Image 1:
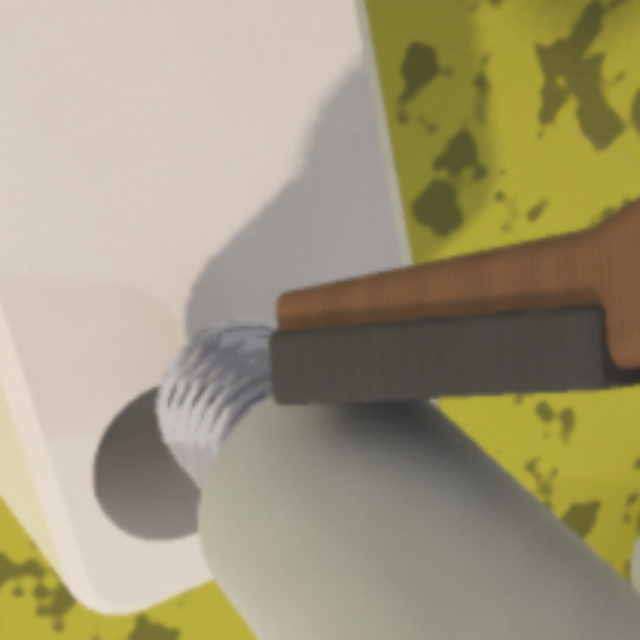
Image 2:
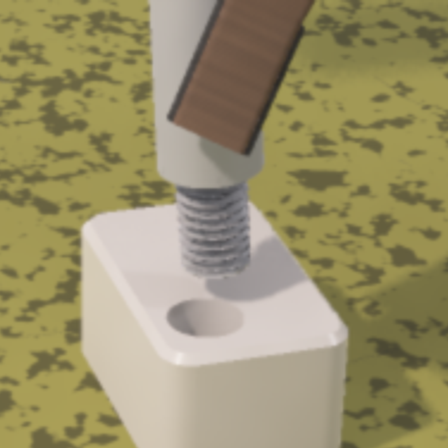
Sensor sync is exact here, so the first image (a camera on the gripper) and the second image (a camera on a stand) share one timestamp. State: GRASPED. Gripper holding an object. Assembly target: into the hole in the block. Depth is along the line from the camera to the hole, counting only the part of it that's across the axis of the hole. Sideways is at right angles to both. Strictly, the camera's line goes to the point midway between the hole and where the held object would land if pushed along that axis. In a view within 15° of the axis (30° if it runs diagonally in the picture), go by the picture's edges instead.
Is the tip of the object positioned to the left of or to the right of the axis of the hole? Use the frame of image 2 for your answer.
right

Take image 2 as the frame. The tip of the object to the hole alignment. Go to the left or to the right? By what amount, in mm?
left, 2 mm

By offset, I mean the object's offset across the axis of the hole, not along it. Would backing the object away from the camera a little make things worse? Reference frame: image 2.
Yes

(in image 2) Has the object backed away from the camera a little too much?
Yes

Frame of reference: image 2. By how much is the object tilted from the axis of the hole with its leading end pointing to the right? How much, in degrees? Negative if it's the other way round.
4.5
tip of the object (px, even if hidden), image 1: [234, 395]
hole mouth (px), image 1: [174, 462]
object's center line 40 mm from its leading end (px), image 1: [414, 594]
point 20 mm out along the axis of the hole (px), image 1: [259, 551]
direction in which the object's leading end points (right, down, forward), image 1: [-0.29, -0.43, 0.86]
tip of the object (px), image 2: [215, 262]
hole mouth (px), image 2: [205, 317]
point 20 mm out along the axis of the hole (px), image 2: [208, 235]
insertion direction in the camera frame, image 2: [-0.03, 0.80, 0.61]
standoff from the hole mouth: 8 mm
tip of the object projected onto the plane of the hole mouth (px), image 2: [214, 295]
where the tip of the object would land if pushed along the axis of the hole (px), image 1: [200, 364]
